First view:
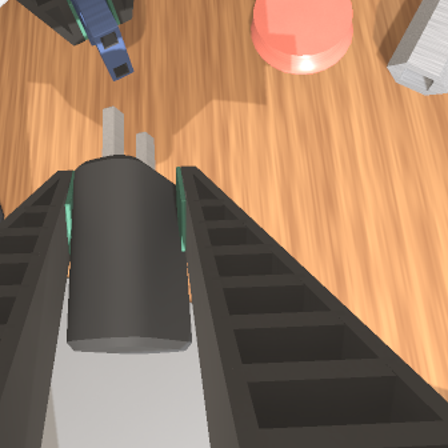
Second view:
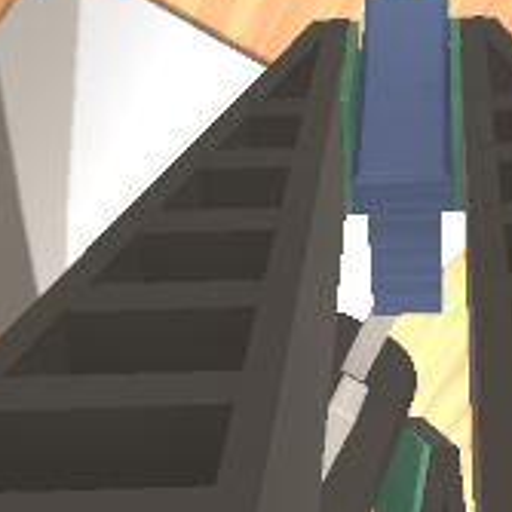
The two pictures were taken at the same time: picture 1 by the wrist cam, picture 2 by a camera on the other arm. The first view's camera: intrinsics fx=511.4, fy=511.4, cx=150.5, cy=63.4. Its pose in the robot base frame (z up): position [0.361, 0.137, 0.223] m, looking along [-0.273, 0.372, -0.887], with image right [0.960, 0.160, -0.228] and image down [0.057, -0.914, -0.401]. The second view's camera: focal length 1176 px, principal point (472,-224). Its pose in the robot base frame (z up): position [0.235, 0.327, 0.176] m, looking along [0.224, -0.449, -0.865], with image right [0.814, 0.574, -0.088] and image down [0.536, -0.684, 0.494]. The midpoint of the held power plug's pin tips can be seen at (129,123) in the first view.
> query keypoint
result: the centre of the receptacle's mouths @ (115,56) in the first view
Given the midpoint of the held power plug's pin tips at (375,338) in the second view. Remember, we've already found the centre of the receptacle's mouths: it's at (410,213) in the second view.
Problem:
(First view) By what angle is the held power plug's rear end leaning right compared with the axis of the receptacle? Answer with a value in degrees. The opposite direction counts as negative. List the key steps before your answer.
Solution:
Tip at (129,123)
50 mm back along its center line: (132,285)
If it were straight, that would be at (200,267)
The difference has a component of 68.0 px left
At about 3.57 px/mm, that's 68.0 / 3.57 = 19.0 mm
Its rear end leans asin(19.0 / 50) = 22° that way, so its tip points right
So: -22

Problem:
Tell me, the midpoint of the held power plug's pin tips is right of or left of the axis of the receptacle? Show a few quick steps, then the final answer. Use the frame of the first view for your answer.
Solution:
Tip at (129,123), receptacle at (115,56)
Gap along the axis ≈ 26.1 mm
Pushed straight in, it lands at (100,63)
Its miss has a component of 16.6 px left
Scale that way ≈ 2.8 px/mm
Offset = 16.6 / 2.8 = 5.9 mm
So: Left

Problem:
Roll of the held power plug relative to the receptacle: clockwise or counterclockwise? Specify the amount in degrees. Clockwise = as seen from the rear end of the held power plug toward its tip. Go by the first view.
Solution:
Counterclockwise, 18 degrees

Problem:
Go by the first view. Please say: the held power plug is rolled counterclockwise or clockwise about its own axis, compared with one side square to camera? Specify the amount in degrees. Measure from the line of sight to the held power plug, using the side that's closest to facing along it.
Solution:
Counterclockwise, 28 degrees

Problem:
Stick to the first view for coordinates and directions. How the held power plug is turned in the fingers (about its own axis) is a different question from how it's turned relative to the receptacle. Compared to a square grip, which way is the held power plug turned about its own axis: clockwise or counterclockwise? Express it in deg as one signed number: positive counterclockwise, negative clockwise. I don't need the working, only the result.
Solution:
+26

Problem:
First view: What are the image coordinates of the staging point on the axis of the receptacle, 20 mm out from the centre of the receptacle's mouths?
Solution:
(138,101)

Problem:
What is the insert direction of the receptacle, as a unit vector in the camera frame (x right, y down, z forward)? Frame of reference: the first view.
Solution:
[-0.42, -0.77, 0.48]

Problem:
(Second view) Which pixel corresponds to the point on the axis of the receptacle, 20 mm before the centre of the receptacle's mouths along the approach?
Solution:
(413,308)

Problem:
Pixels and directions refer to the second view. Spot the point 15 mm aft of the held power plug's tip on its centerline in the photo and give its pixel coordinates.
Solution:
(341,401)

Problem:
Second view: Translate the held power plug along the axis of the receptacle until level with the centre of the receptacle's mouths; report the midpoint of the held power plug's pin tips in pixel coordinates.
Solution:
(367,216)
